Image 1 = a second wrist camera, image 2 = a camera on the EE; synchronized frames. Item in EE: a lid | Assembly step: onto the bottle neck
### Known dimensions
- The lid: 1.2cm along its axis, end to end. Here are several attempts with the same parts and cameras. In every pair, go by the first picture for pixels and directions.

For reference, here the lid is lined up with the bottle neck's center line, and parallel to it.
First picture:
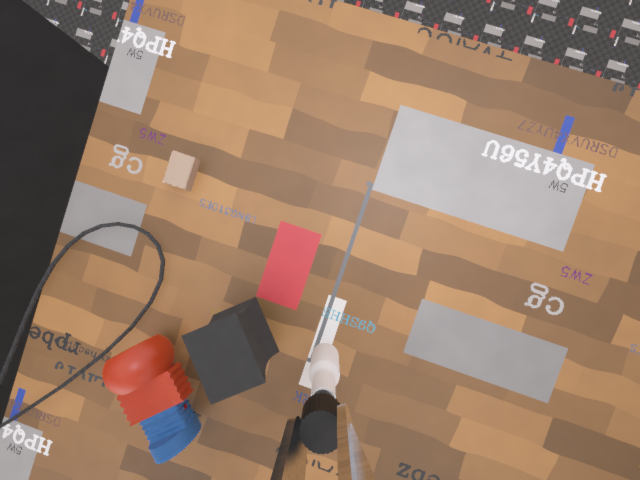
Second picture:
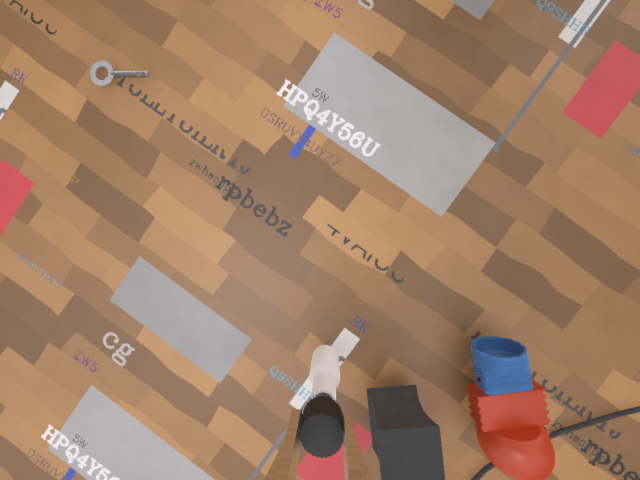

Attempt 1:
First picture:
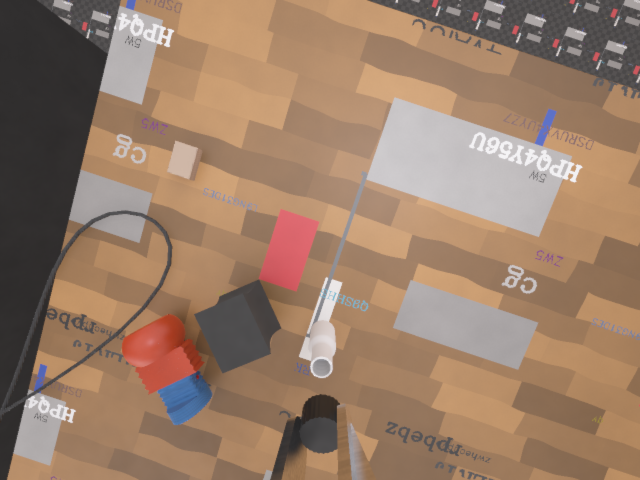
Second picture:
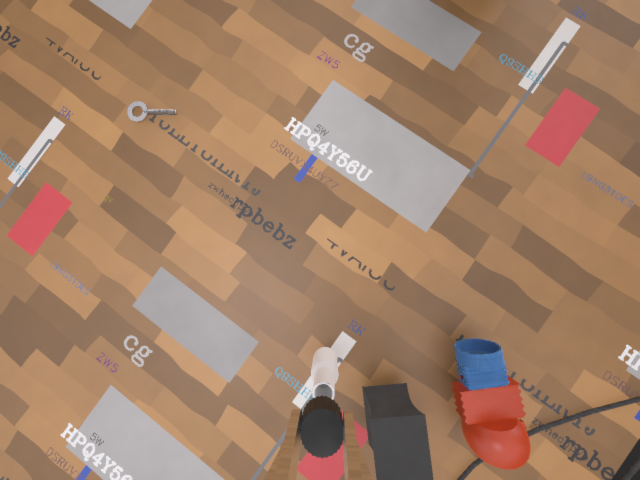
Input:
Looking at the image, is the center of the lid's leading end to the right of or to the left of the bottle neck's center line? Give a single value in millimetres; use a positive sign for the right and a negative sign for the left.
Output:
1

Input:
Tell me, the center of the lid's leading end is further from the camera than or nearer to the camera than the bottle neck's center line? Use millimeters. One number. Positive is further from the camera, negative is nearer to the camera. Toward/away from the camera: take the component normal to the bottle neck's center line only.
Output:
4

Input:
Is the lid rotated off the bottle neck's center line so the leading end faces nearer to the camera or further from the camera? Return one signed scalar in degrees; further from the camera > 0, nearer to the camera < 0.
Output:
-7
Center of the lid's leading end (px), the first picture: [322, 411]
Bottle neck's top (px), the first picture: [321, 367]
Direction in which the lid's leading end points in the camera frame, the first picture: [0.04, -0.20, 0.98]
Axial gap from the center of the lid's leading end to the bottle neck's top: 27 mm

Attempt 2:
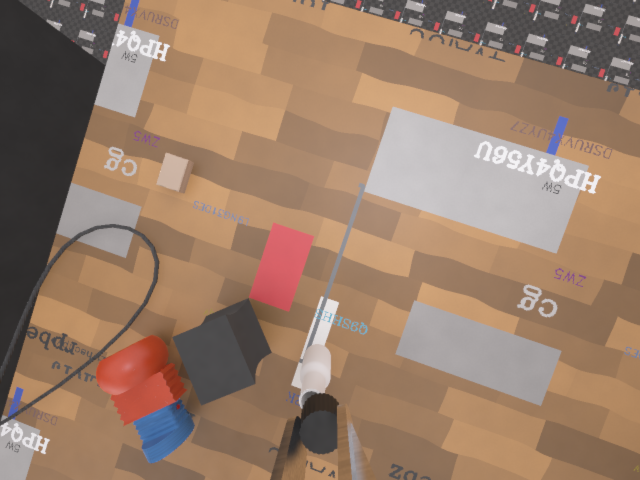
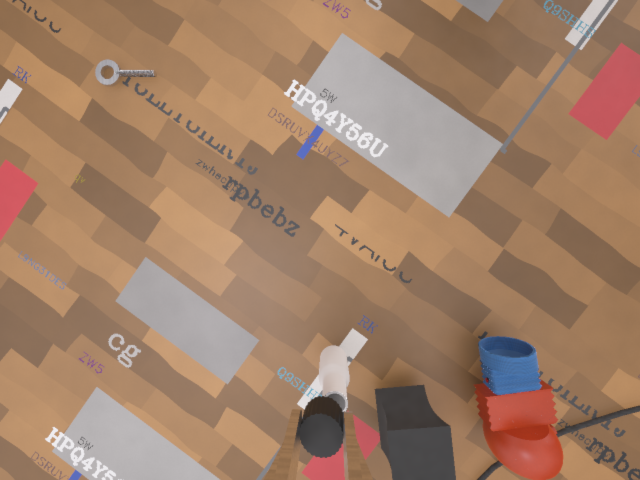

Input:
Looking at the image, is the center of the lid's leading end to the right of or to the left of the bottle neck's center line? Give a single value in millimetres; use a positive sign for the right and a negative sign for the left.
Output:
5

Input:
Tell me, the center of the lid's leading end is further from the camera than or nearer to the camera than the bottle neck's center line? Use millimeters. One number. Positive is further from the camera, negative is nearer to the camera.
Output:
-2

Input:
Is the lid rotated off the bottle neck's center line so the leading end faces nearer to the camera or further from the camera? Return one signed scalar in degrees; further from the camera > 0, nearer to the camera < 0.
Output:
1
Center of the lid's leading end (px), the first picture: [321, 412]
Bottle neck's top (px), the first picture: [311, 401]
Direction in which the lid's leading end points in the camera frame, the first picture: [-0.01, -0.01, 1.00]
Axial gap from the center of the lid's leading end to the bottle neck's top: 9 mm

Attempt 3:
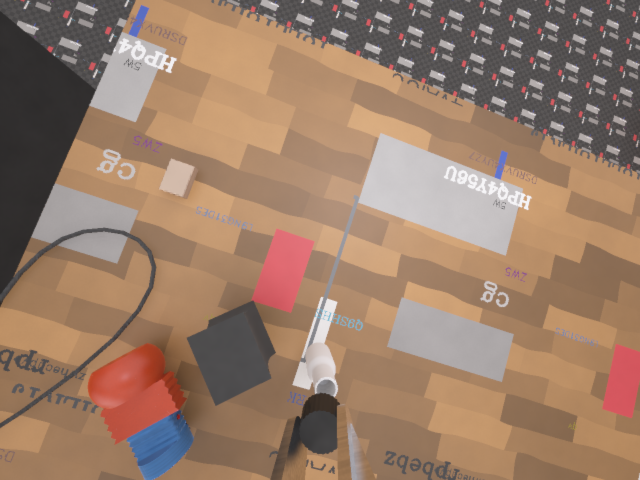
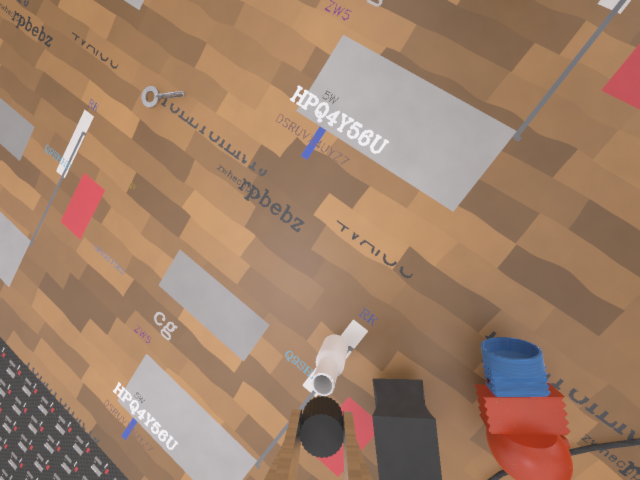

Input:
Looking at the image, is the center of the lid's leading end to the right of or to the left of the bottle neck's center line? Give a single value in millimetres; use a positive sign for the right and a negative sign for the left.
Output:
-4

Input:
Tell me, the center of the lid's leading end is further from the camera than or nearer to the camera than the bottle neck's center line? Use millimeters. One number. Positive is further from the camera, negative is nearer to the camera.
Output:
-1

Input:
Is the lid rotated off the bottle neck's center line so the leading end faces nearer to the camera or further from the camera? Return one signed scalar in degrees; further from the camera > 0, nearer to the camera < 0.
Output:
-2
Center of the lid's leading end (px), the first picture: [322, 412]
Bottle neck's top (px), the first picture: [326, 389]
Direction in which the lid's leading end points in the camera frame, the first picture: [0.05, -0.01, 1.00]
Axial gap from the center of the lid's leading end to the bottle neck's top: 20 mm

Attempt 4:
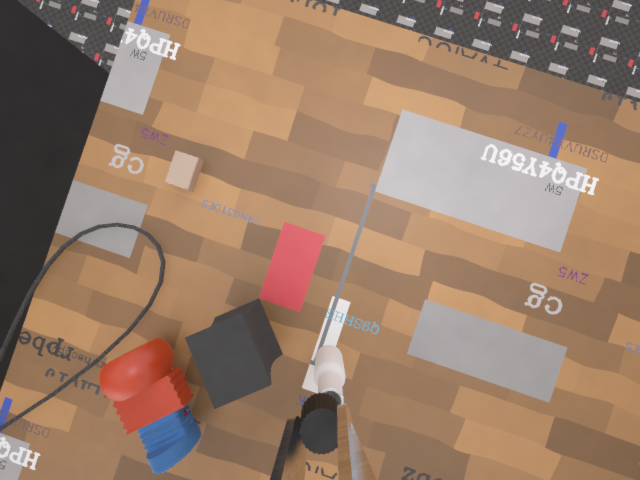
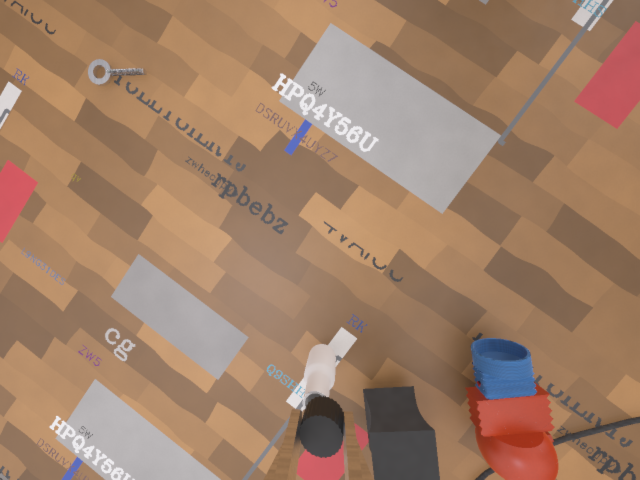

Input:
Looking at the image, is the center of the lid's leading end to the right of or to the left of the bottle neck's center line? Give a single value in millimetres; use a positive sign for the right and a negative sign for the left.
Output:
-5

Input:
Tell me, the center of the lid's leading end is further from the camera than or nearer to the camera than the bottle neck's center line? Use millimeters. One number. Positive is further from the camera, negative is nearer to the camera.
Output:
1

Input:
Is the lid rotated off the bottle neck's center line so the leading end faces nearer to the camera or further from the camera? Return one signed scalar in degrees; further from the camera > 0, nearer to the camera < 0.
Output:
2
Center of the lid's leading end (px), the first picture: [321, 413]
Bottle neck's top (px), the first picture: [330, 401]
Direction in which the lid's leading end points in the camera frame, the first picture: [-0.03, 0.06, 1.00]
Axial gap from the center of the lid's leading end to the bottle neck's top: 7 mm
